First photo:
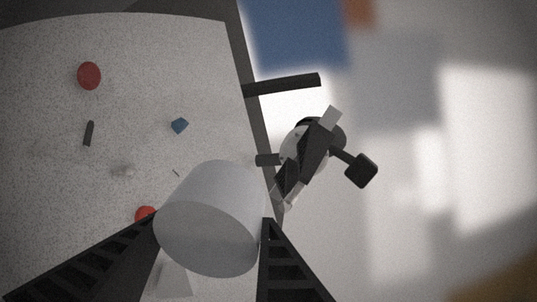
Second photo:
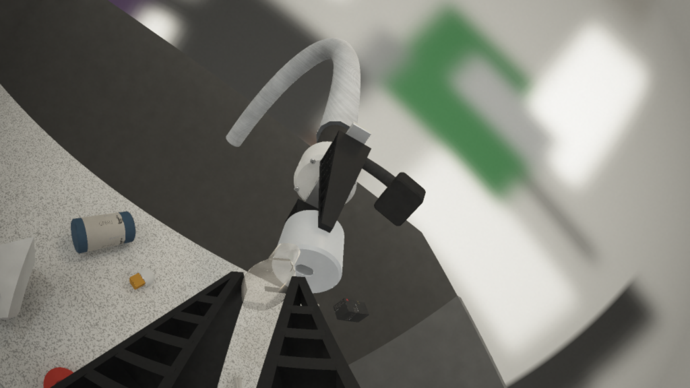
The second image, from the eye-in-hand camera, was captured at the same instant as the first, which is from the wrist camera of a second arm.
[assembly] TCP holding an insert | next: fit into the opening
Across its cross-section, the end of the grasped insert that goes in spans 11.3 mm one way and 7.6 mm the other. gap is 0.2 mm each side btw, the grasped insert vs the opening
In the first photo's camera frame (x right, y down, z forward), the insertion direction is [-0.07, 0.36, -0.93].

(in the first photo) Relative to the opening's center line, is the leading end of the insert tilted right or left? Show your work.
Leading end at [285, 206]
30 mm back along its center line: [295, 191]
If it were straight, that would be at [285, 184]
The difference has a component of 12.0 px right
At about 1.25 px/mm, that's 12.0 / 1.25 = 9.6 mm
Its tail end leans asin(9.6 / 30) = 19° that way, so its leading end points left
=> left

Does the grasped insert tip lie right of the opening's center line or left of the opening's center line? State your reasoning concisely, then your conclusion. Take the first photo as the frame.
Leading end at [285, 206], opening at [227, 199]
Gap along the axis ≈ 22.5 mm
Pushed straight in, it lands at [285, 229]
Its miss has a component of 62.7 px right
Scale that way ≈ 1.82 px/mm
Offset = 62.7 / 1.82 = 34.5 mm
=> right

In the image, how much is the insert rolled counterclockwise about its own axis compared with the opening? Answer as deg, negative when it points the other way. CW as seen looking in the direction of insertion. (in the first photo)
29

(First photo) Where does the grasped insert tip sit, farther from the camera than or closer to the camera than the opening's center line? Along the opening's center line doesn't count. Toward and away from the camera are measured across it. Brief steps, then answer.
The first photo: leading end at [285, 206], opening at [227, 199]
The second photo: leading end at [288, 250], opening at [304, 270]
Let g be the gap along the axis, d the offset away from the first photo's camera, and s the offset to the right in the first photo
s ≈ 34.4 mm
In the first photo it looks 9.5 mm out along the axis: 0.61 g - 0.77 d + 0.2 s = 9.5
In the second photo it looks -9.0 mm across the axis (right is positive): -0.99 d + 0.15 s = -9.0
Solving: g = 22.3 mm, d = 14.3 mm
=> farther

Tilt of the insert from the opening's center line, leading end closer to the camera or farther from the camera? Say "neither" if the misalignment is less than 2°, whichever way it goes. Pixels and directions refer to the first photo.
closer

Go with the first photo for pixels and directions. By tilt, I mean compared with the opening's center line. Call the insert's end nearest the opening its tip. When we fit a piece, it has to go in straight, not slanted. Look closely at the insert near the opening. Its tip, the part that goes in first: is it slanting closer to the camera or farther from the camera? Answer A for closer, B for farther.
A

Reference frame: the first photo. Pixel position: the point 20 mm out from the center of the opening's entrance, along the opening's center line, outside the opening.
[235, 181]

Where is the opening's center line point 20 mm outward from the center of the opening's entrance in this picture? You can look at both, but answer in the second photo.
[299, 295]

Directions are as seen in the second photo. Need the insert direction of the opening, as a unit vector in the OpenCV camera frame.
[0.04, -0.51, 0.86]

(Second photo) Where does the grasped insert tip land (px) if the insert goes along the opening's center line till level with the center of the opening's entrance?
[297, 221]
